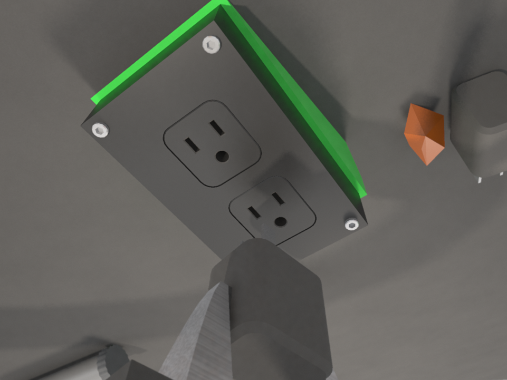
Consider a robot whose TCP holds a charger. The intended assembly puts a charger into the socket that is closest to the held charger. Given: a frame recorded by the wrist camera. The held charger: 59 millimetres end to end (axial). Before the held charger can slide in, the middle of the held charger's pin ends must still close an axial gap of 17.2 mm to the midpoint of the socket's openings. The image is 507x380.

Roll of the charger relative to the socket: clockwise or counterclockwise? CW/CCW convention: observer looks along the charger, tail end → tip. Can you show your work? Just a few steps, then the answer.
Across its tip, its midline runs from (252,232) to (281,253)
Matched to the socket, that would run from (254,230) to (278,255)
So it's rolled about 11° counterclockwise
So: counterclockwise
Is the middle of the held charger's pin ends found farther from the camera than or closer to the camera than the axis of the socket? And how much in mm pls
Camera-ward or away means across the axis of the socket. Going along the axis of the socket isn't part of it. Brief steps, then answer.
Tip at (266,243), socket at (272,213)
Gap along the axis ≈ 17.2 mm
Pushed straight in, it lands at (266,217)
Its miss has a component of 3.7 px farther from the camera
Scale that way ≈ 1.81 px/mm
Offset = 3.7 / 1.81 = 2.0 mm
So: farther, 2.0 mm
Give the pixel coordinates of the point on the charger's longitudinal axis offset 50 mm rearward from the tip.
(266,346)
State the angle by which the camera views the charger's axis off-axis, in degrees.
41°
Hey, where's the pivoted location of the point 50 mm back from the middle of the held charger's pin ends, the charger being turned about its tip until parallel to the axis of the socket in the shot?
(266,346)
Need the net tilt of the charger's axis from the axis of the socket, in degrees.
0°
